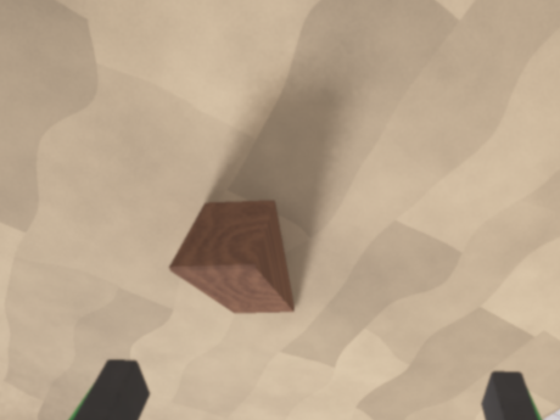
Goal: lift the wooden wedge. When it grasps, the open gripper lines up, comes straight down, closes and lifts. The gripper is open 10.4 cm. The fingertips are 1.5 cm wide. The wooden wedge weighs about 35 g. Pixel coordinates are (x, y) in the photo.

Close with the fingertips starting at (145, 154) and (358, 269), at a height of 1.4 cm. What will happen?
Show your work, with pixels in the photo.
Way in: clear.
The fingers overlap it by 3.2 cm from their tips.
They meet a corner or a slope.
That's too steep for friction to hold.
Answer: It slips out as the fingers close.
